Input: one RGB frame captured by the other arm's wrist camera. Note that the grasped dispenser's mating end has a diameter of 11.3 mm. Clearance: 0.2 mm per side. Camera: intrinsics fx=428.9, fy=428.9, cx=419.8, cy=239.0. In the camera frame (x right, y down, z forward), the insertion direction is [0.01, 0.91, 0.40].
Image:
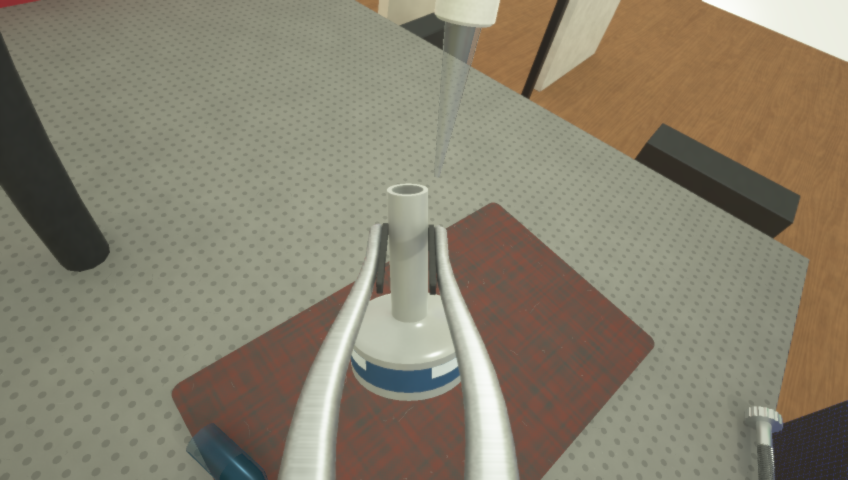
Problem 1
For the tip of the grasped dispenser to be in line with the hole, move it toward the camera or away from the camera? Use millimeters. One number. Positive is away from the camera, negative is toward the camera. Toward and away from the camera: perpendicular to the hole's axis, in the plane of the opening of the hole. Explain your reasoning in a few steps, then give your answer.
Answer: Tip at [436, 176], hole at [407, 189]
Gap along the axis ≈ 4.2 mm
Pushed straight in, it lands at [436, 187]
Its miss has a component of 2.2 px away from the camera
Scale that way ≈ 0.8 px/mm
Offset = 2.2 / 0.8 = 2.8 mm
Final answer: -2.8

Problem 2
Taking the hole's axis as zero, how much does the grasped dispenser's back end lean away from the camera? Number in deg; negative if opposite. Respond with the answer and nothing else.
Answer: -13

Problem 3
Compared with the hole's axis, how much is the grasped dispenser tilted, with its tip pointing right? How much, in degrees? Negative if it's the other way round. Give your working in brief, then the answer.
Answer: Tip at [436, 176]
50 mm back along its center line: [462, 29]
If it were straight, that would be at [438, 24]
The difference has a component of 22.3 px right
At about 3.21 px/mm, that's 22.3 / 3.21 = 6.9 mm
Its back end leans asin(6.9 / 50) = 8° that way, so its tip points left
Final answer: -8

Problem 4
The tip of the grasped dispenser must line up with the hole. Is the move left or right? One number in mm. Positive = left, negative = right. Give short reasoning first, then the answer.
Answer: Tip at [436, 176], hole at [407, 189]
Gap along the axis ≈ 4.2 mm
Pushed straight in, it lands at [436, 187]
Its miss has a component of 29.1 px right
Scale that way ≈ 2.7 px/mm
Offset = 29.1 / 2.7 = 10.8 mm
Final answer: 10.8

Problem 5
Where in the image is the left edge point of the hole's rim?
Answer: [391, 189]

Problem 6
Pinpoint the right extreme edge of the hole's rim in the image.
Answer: [423, 189]

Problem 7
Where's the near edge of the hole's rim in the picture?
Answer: [407, 194]

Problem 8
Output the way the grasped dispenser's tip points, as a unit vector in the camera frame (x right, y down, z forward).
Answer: [-0.13, 0.80, 0.59]

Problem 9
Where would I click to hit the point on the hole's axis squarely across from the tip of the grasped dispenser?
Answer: [407, 178]

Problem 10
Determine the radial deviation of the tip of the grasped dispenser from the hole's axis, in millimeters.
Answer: 11.1 mm
